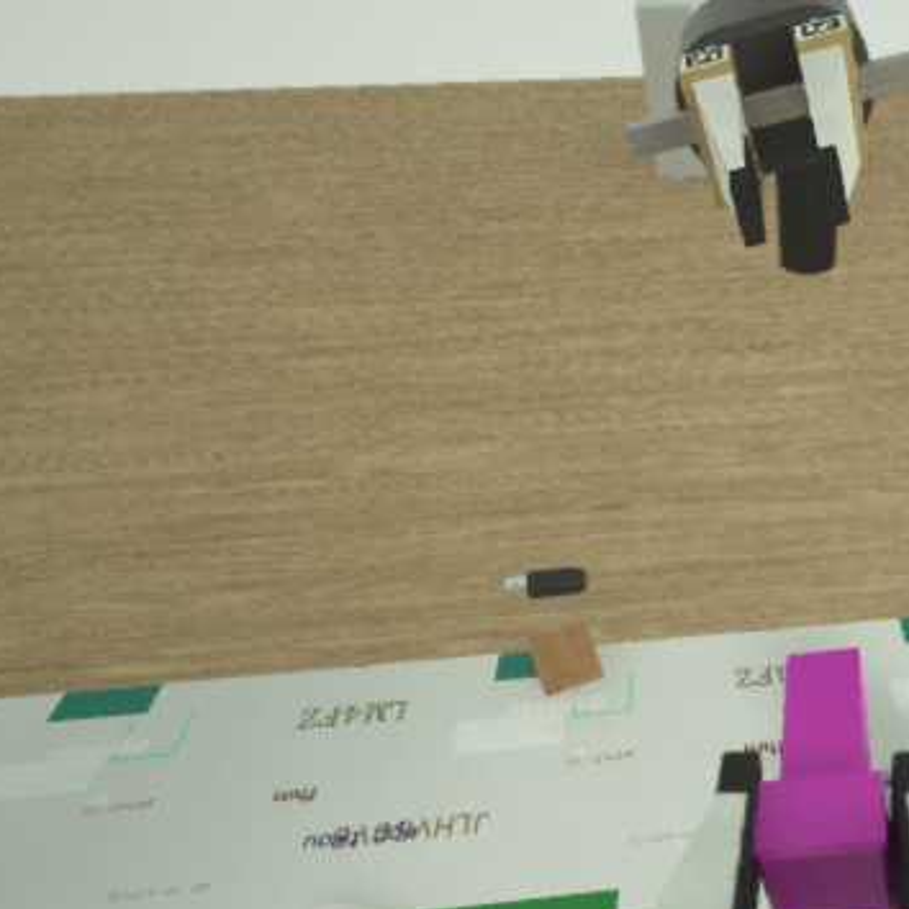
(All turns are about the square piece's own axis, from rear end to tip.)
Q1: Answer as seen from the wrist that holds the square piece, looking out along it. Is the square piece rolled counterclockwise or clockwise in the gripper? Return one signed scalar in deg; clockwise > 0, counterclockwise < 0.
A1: -7.9
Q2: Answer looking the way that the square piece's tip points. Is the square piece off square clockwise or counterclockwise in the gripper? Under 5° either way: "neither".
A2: counterclockwise
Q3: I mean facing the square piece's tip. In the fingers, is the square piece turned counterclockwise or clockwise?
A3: clockwise
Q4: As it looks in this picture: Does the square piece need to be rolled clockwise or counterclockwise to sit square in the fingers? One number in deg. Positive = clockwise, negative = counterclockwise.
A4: +7.9
